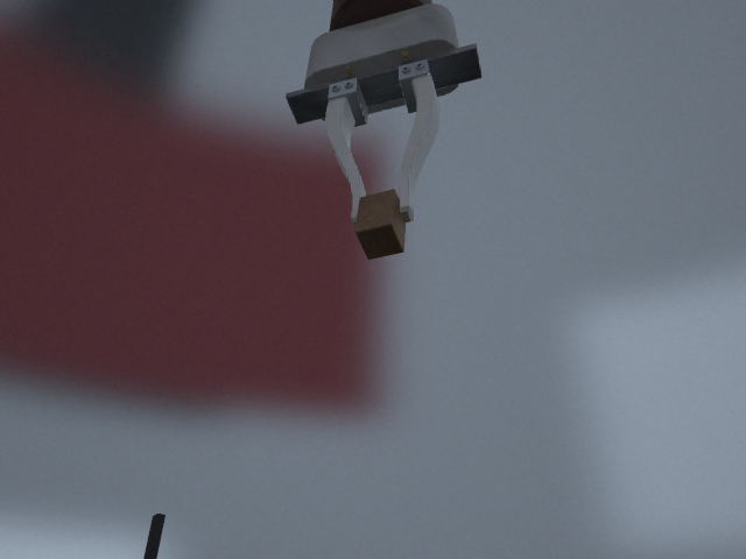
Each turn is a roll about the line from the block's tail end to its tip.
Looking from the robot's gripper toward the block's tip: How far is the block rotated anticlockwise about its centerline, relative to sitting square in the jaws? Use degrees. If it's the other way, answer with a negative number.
-4.1
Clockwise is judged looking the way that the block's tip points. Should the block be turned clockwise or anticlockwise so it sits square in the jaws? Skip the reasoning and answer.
Anticlockwise
